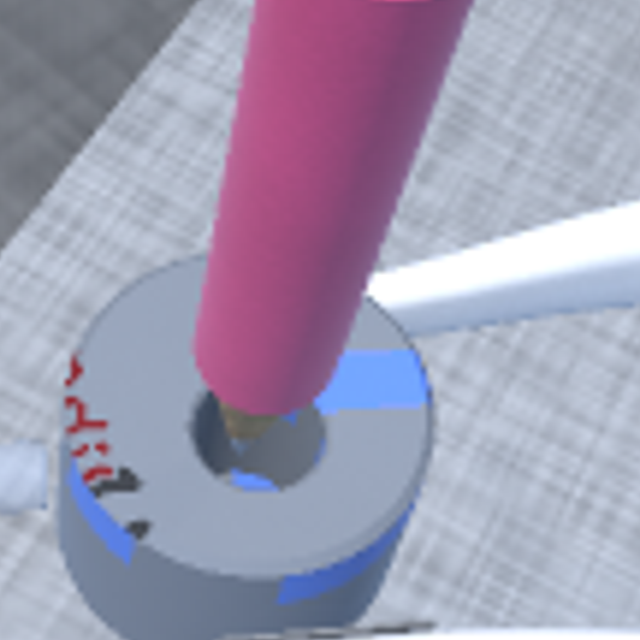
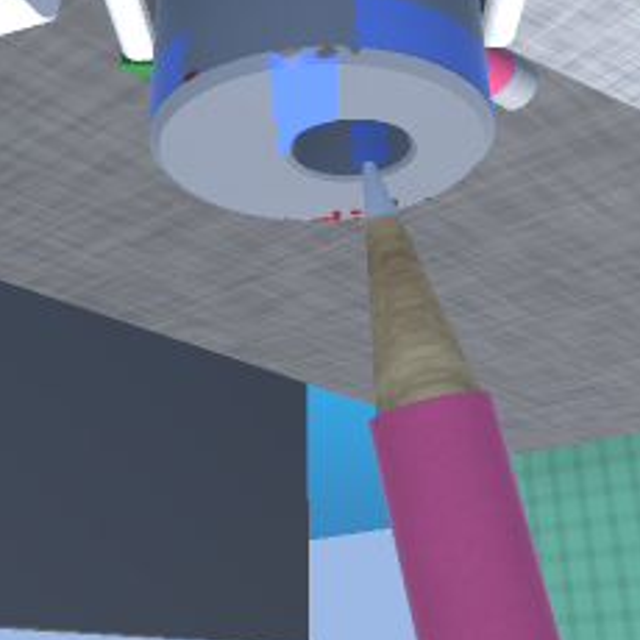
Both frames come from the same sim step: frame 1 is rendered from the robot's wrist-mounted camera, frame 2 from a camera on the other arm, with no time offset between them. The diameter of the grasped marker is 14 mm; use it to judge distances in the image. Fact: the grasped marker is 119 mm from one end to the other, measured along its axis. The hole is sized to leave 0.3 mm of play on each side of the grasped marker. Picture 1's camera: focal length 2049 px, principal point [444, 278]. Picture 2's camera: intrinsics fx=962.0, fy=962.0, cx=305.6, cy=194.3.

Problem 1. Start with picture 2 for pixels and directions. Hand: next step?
Tilt the grasped marker's tail end 10 degrees left and 3 degrees to the near side, pivoting on its leading end. Move the grasped marker 2.0 mm left and 2.7 mm to the near side. Then guide it straight in.
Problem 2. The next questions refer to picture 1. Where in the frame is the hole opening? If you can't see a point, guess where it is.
[260, 428]
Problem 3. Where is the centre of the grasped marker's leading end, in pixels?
[239, 445]
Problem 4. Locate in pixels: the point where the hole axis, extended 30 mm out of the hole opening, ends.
[295, 280]
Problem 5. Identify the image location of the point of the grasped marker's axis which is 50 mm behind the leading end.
[289, 265]
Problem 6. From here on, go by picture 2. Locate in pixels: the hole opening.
[351, 152]
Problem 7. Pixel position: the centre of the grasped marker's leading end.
[368, 163]
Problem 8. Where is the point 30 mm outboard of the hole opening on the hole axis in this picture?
[363, 400]
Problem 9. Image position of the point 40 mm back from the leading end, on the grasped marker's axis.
[452, 498]
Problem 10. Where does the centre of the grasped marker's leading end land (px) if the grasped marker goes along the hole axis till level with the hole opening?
[368, 162]
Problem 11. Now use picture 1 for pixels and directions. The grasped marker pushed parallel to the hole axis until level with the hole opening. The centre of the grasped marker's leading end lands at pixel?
[239, 446]
